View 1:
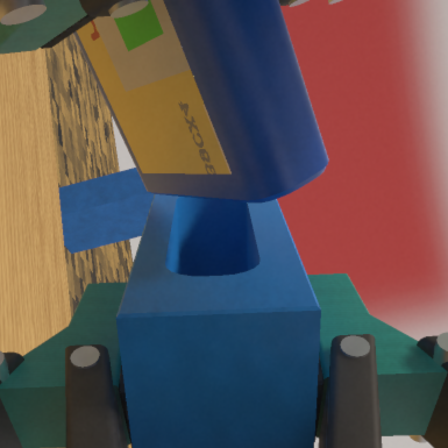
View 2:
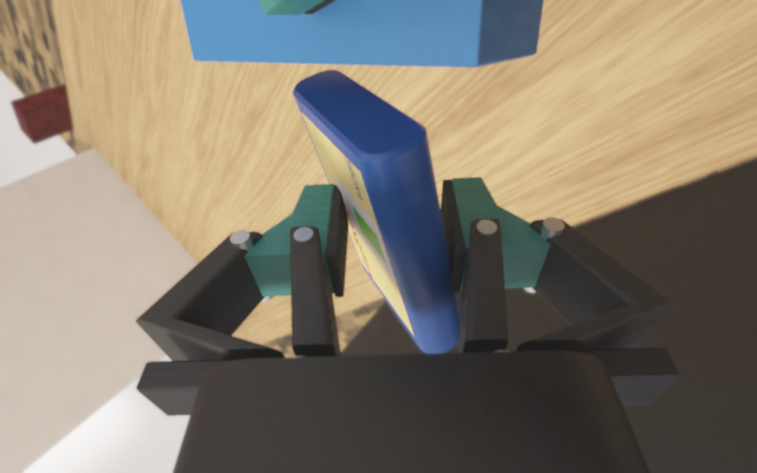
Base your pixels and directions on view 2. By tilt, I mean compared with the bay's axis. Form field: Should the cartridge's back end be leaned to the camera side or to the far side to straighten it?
The back end should be leaned 16° to the camera side.

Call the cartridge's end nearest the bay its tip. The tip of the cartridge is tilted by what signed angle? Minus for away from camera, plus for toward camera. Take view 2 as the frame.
+16°

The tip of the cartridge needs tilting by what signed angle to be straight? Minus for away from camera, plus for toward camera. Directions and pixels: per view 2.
-16°

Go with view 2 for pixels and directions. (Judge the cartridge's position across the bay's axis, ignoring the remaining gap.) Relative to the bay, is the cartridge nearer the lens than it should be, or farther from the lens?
Nearer

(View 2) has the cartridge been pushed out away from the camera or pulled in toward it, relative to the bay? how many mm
pulled in toward the camera, 4.6 mm

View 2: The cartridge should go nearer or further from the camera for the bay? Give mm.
Further, 4.6 mm.

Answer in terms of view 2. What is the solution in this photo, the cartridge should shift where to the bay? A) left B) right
A

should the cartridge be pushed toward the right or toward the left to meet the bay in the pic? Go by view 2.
toward the left

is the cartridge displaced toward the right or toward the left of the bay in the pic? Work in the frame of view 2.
toward the right

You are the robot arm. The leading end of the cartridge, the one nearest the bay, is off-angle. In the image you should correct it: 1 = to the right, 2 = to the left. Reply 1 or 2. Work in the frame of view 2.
1

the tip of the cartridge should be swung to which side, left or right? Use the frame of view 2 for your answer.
right
